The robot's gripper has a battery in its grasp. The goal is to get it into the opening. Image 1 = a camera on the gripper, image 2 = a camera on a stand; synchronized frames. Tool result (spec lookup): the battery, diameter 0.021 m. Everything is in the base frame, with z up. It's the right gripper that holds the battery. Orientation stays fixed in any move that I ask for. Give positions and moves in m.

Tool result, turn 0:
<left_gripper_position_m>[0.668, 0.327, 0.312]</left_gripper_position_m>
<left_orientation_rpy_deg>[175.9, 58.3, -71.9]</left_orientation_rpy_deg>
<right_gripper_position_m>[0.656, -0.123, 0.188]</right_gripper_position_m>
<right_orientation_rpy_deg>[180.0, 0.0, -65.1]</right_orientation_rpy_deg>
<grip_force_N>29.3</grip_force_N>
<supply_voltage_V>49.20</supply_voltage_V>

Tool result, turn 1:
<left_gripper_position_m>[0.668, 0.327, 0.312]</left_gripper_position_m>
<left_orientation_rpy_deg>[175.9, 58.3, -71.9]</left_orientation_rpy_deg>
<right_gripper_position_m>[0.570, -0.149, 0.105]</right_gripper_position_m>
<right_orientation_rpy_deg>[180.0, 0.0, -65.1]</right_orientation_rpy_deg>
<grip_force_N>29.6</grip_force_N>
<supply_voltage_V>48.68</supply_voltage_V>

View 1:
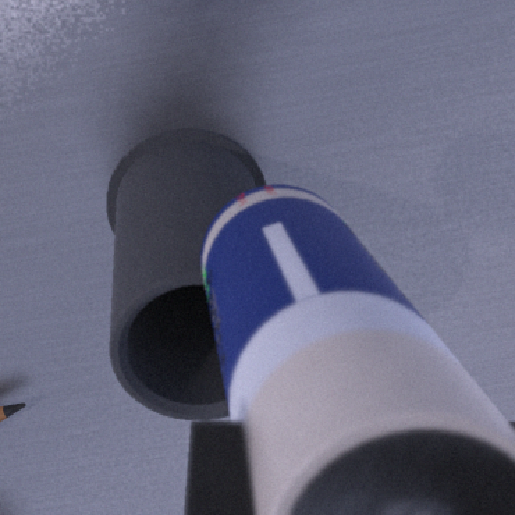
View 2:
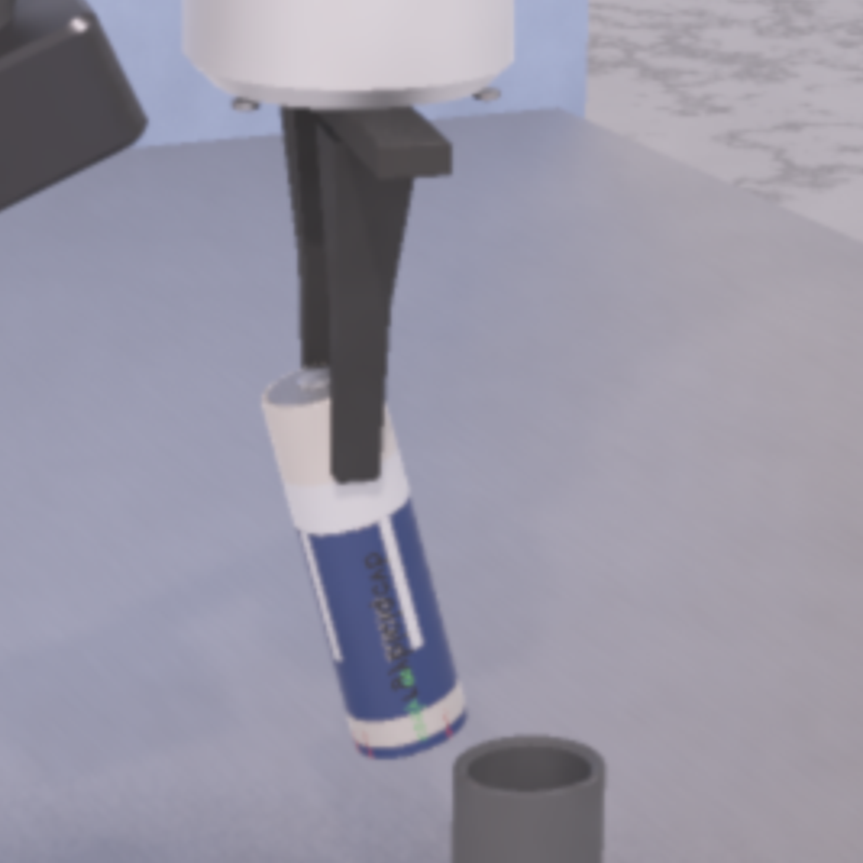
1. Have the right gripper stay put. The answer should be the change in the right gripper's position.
[0.000, 0.000, 0.000]

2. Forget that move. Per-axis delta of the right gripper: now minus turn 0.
[-0.086, -0.026, -0.083]

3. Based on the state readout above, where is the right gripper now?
[0.570, -0.149, 0.105]
